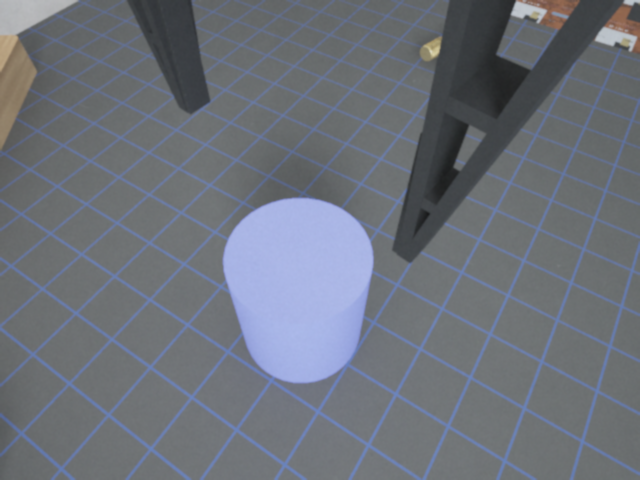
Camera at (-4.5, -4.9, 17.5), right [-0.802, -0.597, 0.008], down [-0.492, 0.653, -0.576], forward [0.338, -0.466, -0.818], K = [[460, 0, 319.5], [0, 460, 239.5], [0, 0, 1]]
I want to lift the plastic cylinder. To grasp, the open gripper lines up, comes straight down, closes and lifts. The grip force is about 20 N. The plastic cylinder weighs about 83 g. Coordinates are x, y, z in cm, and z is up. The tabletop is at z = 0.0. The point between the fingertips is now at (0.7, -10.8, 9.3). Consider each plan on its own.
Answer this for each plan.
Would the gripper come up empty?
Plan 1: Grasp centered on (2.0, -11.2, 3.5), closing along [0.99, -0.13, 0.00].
Yes.
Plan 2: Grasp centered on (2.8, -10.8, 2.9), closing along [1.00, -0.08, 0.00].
Yes.
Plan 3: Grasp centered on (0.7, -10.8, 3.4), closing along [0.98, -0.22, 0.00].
No.
